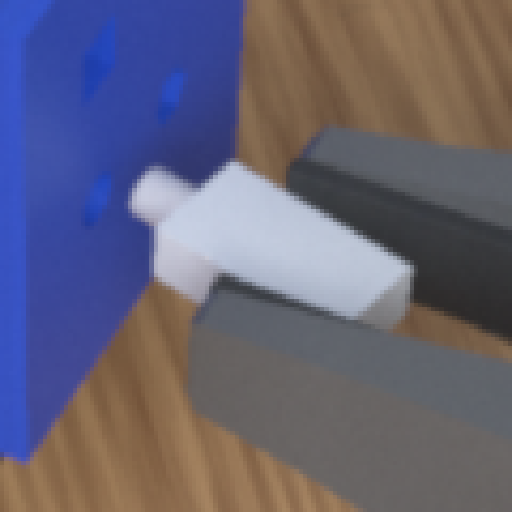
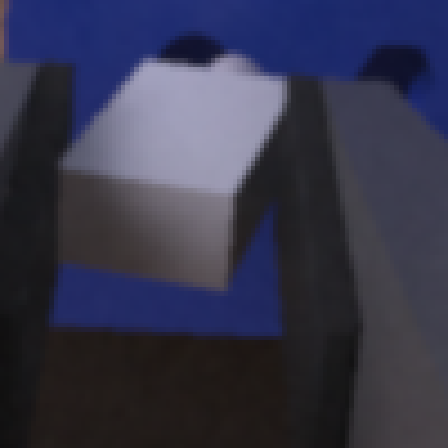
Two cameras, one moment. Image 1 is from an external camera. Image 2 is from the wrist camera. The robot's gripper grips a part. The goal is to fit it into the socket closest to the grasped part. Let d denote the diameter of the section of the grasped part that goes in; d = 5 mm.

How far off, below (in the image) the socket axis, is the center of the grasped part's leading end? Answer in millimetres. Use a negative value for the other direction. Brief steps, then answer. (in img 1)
Tip at (147, 190), socket at (97, 200)
Gap along the axis ≈ 3.6 mm
Pushed straight in, it lands at (112, 178)
Its miss has a component of 25.9 px up in the image
Scale that way ≈ 10.8 px/mm
Offset = 25.9 / 10.8 = 2.4 mm
So: -2.4
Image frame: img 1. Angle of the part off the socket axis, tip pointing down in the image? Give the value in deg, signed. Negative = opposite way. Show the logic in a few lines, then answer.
Tip at (147, 190)
20 mm back along its center line: (316, 292)
If it were straight, that would be at (343, 260)
The difference has a component of 40.0 px down in the image
At about 11.08 px/mm, that's 40.0 / 11.08 = 3.6 mm
Its tail end leans asin(3.6 / 20) = 10° that way, so its tip points up in the image
So: -10
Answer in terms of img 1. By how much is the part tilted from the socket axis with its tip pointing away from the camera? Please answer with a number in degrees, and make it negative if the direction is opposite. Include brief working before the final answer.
If it were straight, the part would be seen about 73° from end-on
It's seen about 64° from end-on
Its tail end leans 73 - 64 = 9° closer to the camera, so its tip points farther from the camera
So: 9
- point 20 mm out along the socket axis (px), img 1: (293, 270)
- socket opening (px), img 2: (193, 69)
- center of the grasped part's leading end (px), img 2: (236, 87)
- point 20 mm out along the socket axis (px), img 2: (191, 172)
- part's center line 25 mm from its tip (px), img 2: (145, 221)
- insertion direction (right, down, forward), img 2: [0.06, -0.27, 0.96]
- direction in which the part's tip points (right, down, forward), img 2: [0.30, -0.26, 0.92]
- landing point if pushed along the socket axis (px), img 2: (235, 70)
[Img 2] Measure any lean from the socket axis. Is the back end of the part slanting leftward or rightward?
It slants leftward.
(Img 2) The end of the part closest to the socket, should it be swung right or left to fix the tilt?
It should be swung left.
